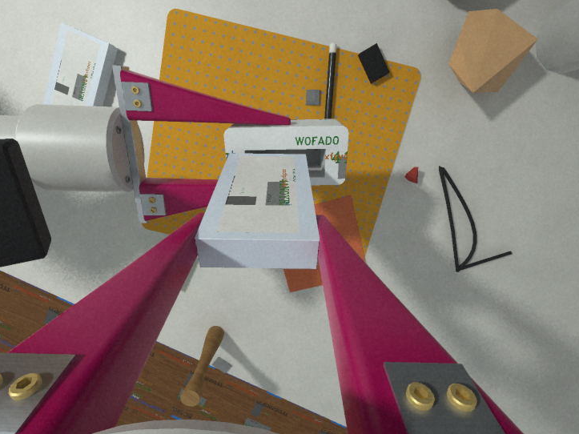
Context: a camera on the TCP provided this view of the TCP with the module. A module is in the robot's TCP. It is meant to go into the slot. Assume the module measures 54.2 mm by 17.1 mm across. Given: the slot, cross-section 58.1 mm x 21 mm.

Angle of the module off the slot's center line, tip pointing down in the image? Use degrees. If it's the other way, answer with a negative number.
-9
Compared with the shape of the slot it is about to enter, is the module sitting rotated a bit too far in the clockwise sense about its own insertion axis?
Yes
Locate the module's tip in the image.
[267, 164]
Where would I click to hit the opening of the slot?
[285, 164]
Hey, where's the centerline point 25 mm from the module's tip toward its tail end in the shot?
[265, 180]
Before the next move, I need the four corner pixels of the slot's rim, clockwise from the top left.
[244, 150], [325, 148], [324, 177], [246, 178]
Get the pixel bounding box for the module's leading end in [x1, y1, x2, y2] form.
[229, 153, 305, 176]
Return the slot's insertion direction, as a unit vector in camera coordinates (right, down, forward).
[0.02, -0.42, 0.91]
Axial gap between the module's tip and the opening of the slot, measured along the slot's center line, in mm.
Can't tell exactly when looking along the axis: about 0 to 19 mm. A look from the side would settle it.
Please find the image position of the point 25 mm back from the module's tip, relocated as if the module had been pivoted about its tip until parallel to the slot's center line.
[265, 174]
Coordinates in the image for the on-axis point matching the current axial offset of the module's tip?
[285, 164]
